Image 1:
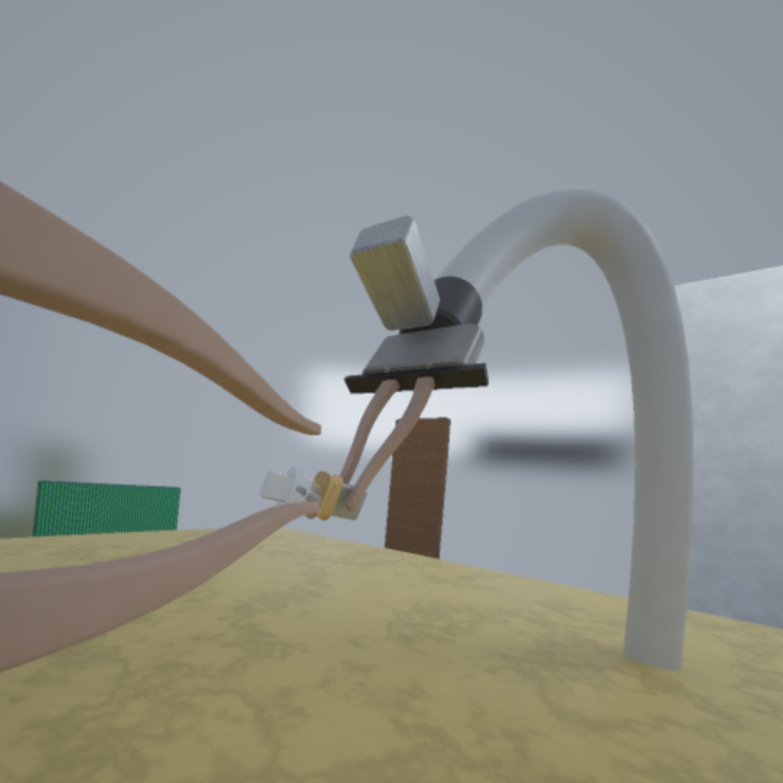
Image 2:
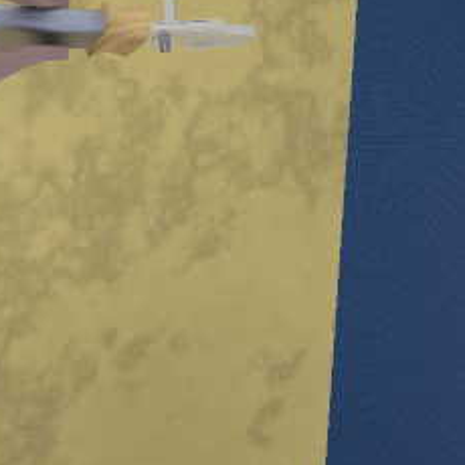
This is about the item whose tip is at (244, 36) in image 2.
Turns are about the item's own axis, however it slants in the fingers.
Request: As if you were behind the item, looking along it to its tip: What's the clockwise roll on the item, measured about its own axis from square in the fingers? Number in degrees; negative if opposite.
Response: -15
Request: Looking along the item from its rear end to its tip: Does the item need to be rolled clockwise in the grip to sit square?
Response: yes
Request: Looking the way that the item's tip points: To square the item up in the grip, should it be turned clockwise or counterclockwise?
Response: clockwise
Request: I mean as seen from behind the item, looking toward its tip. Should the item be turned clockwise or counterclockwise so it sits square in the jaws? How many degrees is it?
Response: 15° clockwise
